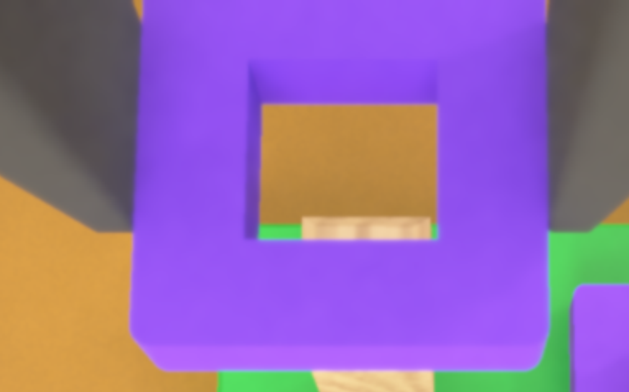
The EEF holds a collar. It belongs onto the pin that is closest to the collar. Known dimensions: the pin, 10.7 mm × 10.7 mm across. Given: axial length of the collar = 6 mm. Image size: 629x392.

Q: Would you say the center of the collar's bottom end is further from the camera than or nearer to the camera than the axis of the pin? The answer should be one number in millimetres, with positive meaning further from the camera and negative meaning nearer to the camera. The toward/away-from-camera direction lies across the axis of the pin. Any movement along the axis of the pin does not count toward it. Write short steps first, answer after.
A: Leading end at (349, 187), pin at (364, 272)
Gap along the axis ≈ 17.3 mm
Pushed straight on, it lands at (364, 273)
Its miss has a component of 0.5 px nearer to the camera
Scale that way ≈ 11.67 px/mm
Offset = 0.5 / 11.67 = 0.0 mm
=> 0.0
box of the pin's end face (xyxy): [315, 226, 413, 319]
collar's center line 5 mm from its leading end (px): (343, 156)
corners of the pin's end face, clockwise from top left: (317, 226), (413, 226), (412, 319), (315, 319)
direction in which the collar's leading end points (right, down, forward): [0.00, 0.16, 0.99]
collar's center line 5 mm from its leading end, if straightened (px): (343, 156)
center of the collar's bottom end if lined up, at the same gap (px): (349, 186)
